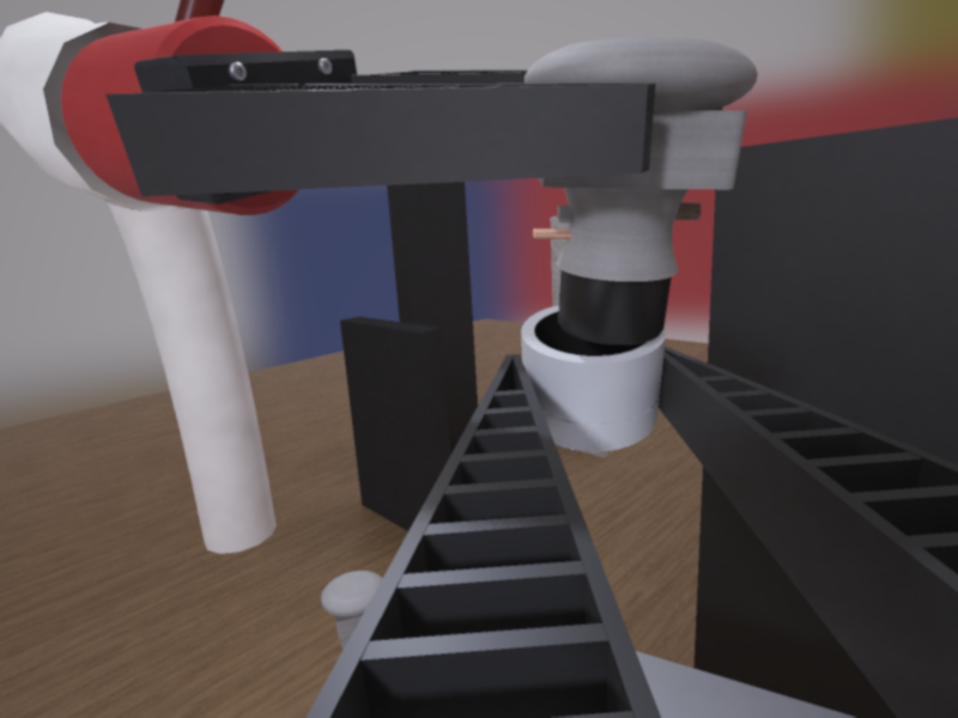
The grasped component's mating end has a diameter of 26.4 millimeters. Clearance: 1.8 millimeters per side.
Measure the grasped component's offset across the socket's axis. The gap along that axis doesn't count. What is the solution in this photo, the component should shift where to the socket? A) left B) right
A

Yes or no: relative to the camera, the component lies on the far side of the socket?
No

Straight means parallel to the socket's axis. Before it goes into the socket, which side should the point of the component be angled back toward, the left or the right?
It should be angled back toward the right.

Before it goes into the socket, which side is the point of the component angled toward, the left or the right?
It's angled toward the left.

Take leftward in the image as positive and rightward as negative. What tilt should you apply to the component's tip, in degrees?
-3.1°

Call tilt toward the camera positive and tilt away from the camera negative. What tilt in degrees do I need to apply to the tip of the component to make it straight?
-5.8°

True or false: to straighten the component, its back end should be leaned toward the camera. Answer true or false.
true

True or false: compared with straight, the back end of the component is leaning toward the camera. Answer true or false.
false
